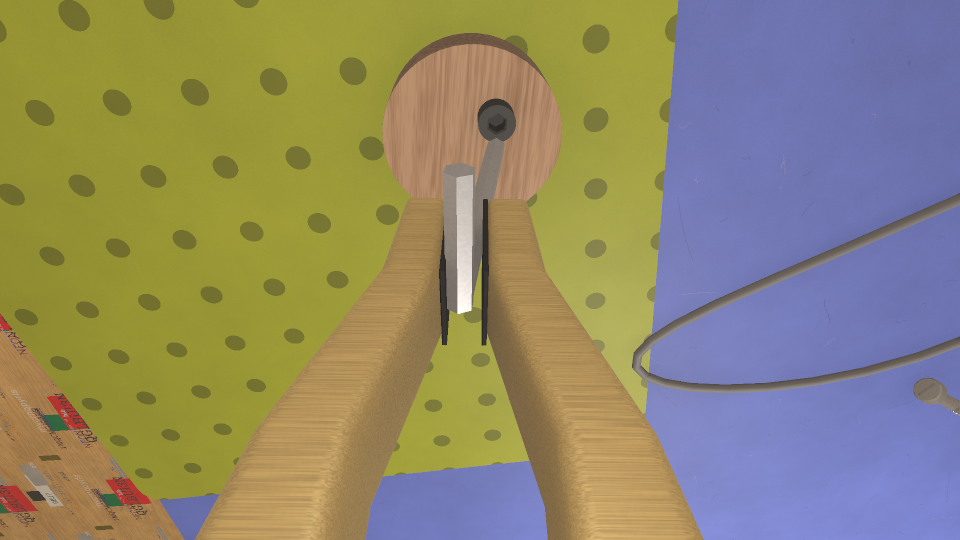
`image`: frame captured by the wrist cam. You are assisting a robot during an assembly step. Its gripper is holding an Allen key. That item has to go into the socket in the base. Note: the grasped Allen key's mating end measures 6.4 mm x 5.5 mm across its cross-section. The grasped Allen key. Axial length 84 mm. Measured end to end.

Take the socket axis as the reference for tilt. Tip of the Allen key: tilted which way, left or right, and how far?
9.3° to the right
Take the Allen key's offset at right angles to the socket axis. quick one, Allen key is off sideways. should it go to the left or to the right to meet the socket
to the right
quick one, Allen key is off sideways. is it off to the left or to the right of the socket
to the left
